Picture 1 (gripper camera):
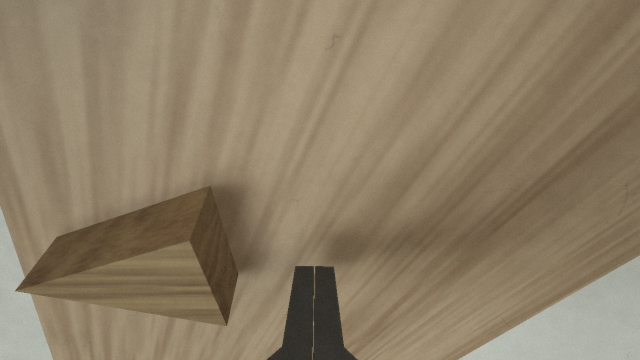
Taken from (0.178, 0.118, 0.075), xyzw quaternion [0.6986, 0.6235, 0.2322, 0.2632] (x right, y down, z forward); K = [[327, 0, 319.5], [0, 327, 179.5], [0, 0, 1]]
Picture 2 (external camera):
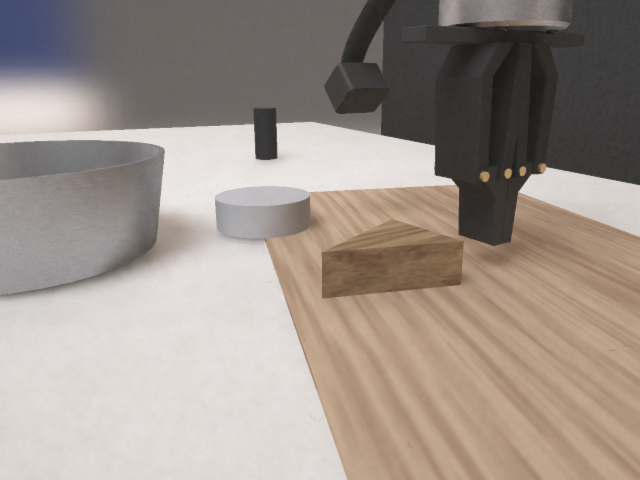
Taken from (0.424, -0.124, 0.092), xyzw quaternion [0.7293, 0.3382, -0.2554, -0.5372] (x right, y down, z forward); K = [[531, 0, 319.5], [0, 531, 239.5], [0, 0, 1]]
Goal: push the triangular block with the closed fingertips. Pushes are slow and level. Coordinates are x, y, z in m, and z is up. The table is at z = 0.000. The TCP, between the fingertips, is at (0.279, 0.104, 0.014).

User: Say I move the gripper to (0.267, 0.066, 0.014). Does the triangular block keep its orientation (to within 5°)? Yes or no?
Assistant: Yes

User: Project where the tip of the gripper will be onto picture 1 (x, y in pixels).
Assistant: (194, 273)

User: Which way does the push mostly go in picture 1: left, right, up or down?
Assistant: left

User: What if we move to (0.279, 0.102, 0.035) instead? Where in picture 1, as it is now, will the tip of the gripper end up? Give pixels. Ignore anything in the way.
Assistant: (305, 349)

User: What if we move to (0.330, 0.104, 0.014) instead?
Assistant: (328, 347)

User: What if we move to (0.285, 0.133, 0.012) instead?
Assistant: (395, 286)
